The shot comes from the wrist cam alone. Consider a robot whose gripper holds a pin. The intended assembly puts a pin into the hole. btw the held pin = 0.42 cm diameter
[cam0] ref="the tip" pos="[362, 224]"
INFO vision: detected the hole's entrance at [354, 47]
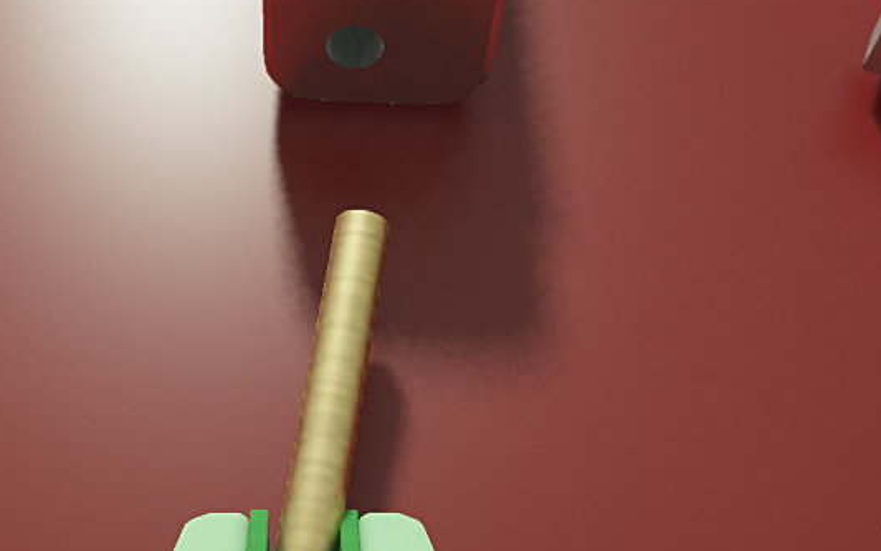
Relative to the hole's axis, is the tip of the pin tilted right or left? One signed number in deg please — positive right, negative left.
8
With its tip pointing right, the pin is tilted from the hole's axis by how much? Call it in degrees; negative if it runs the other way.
8
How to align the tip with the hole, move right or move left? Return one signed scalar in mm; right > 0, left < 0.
-0.8
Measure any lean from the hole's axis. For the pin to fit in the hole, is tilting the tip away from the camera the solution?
Yes
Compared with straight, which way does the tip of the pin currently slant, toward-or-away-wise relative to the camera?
Toward the camera
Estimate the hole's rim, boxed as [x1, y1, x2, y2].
[326, 25, 383, 68]
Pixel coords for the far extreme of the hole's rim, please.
[354, 68]
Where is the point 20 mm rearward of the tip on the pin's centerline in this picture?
[320, 467]
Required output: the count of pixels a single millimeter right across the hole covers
11.1
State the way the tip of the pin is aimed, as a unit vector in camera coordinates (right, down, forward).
[0.17, -0.84, 0.52]
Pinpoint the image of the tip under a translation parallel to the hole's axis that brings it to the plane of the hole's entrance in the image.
[364, 47]
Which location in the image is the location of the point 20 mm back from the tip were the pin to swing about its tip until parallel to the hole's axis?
[360, 453]
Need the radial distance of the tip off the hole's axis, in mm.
0.8 mm
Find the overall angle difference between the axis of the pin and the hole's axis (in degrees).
11°
